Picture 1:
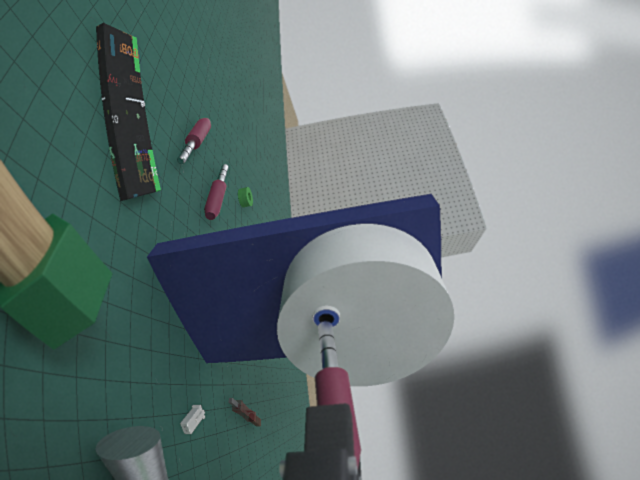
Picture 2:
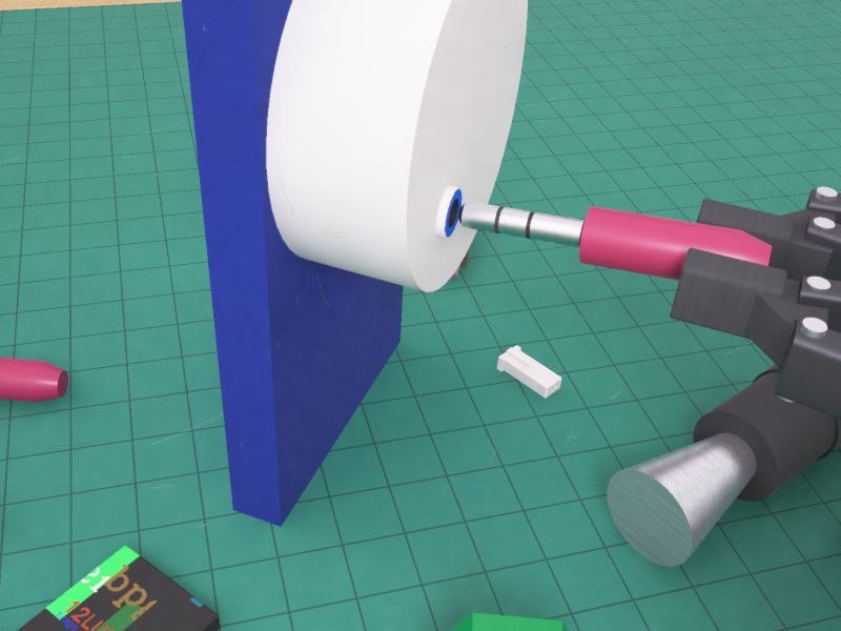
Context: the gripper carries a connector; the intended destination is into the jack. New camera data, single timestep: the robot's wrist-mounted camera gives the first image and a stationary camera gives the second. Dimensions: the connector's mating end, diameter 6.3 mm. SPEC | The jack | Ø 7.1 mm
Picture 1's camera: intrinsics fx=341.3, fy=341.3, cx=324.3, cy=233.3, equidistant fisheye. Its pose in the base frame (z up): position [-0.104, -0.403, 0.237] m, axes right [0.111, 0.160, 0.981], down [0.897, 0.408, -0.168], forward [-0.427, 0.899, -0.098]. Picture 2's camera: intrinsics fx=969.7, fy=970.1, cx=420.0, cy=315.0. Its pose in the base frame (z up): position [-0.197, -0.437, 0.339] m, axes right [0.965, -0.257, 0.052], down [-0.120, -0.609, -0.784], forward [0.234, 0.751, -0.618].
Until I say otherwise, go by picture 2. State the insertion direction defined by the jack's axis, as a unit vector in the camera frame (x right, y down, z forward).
[-0.93, -0.26, 0.25]
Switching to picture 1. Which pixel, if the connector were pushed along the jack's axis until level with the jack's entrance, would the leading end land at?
(325, 323)
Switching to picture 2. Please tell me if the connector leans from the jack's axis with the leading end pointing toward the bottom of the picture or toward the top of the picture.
down
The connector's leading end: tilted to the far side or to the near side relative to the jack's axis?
far side
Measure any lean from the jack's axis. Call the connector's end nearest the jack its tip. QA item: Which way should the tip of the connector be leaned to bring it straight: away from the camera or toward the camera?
The tip should be leaned 3° toward the camera.
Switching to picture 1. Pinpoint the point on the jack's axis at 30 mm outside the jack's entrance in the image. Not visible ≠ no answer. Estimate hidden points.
(326, 371)
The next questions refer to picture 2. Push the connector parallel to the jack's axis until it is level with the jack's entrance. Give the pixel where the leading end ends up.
(456, 212)
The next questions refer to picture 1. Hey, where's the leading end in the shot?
(325, 325)
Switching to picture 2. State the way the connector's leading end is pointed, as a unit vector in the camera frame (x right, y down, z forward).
[-0.93, -0.19, 0.31]
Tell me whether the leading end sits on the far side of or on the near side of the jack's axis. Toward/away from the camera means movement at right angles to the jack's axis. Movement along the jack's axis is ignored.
far side
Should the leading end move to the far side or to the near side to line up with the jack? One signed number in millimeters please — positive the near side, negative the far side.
2.5
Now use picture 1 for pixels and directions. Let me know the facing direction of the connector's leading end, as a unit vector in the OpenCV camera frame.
[-0.08, -0.47, 0.88]
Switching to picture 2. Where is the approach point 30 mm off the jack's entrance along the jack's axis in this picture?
(577, 244)
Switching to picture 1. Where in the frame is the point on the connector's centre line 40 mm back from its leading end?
(334, 398)
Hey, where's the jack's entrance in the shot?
(326, 319)
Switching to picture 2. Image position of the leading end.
(462, 213)
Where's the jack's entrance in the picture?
(453, 213)
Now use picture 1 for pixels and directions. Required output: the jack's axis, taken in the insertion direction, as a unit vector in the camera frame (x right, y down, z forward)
[0.00, -0.49, 0.87]
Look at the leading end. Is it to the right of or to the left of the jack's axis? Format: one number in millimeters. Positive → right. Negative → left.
-0.6
